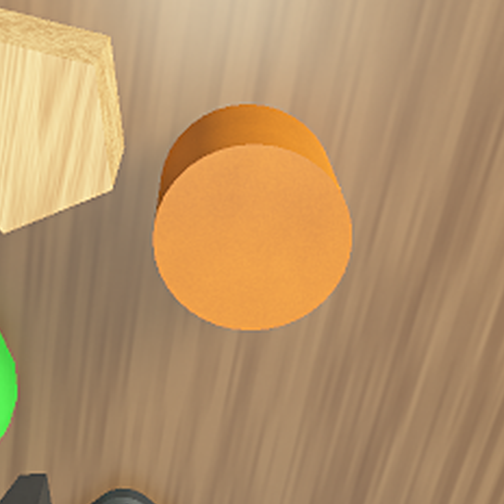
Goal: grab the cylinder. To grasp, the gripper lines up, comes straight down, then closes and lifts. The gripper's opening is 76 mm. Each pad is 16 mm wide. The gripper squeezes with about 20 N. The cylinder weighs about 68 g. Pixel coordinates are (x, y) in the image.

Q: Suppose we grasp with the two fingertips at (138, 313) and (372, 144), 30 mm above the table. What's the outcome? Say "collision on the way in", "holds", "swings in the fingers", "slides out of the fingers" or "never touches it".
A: holds
